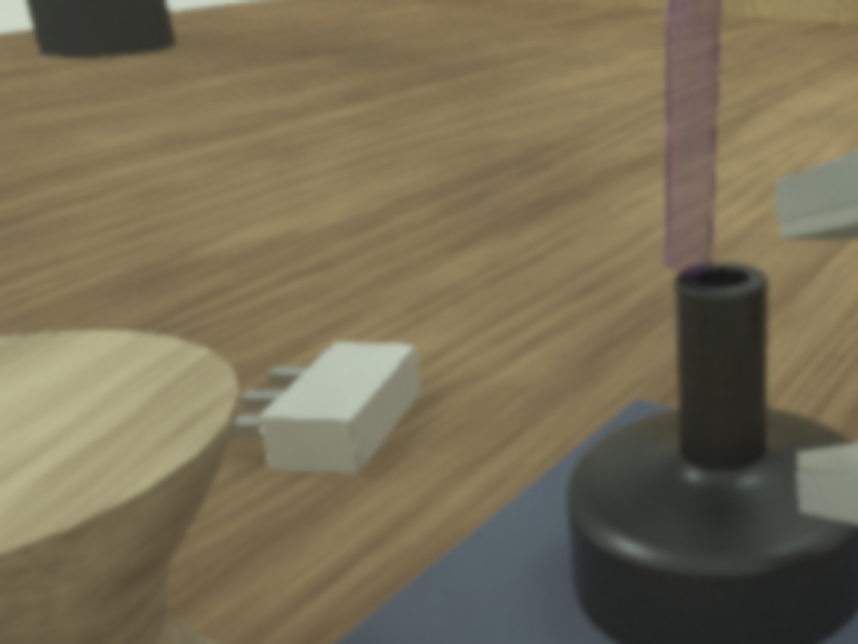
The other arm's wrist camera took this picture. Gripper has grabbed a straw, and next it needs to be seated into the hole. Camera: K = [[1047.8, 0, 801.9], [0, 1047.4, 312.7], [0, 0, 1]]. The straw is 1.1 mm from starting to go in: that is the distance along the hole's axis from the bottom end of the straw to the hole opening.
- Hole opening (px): (721, 277)
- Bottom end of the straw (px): (688, 263)
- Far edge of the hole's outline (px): (720, 266)
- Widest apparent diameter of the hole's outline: 57 px
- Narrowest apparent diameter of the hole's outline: 21 px
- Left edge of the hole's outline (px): (692, 277)
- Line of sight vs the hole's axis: 69°
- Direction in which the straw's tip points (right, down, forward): [-0.07, 0.90, 0.43]
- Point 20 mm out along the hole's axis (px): (720, 152)
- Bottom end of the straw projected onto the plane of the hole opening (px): (688, 269)

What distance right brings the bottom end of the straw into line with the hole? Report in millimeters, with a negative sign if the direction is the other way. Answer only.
5.1

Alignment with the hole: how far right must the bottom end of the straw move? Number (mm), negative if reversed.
5.1

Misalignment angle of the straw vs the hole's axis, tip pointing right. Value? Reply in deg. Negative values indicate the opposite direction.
-2

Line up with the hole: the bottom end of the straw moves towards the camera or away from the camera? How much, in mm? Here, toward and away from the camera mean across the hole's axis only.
Towards, 3.4 mm

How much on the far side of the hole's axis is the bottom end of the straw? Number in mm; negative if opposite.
3.4
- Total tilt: 3°
